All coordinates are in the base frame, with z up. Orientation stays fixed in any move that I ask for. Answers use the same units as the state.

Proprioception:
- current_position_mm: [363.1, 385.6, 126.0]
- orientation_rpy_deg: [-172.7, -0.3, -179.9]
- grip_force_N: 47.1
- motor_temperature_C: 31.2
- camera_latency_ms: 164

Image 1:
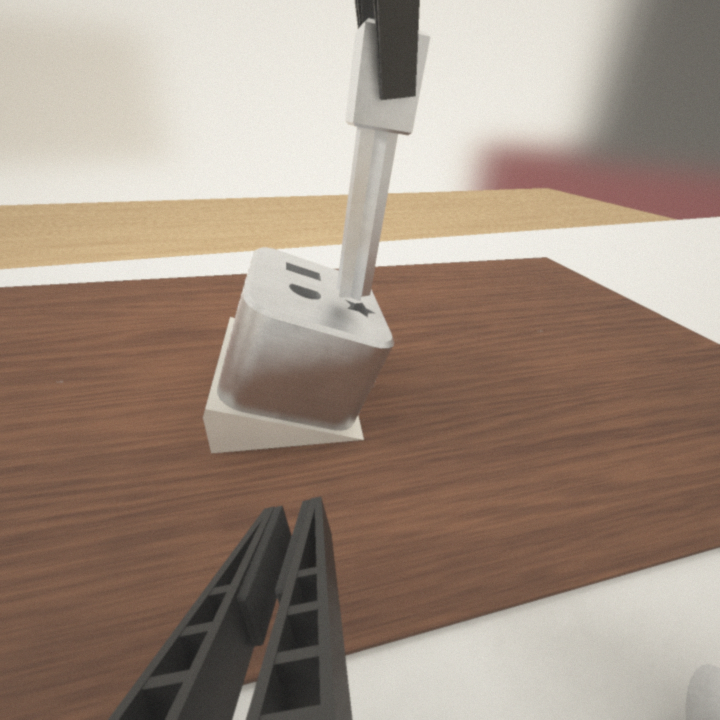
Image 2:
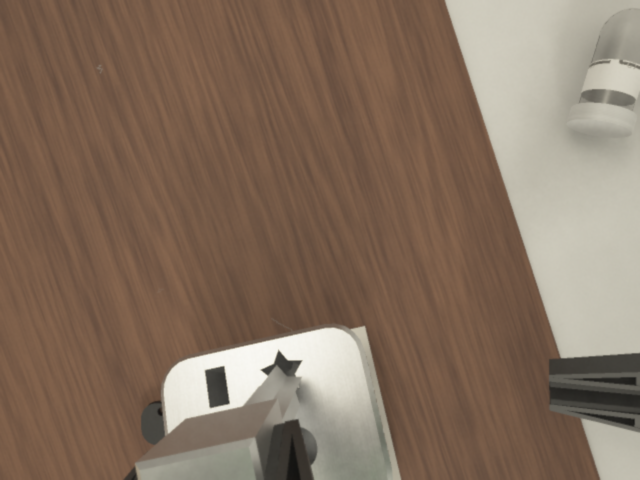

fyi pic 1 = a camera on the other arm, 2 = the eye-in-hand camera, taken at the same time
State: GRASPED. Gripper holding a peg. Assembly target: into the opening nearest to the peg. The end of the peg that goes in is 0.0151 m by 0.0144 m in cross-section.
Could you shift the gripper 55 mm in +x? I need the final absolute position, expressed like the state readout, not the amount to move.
[418.1, 385.6, 126.0]
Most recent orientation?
[-172.7, -0.3, -179.9]
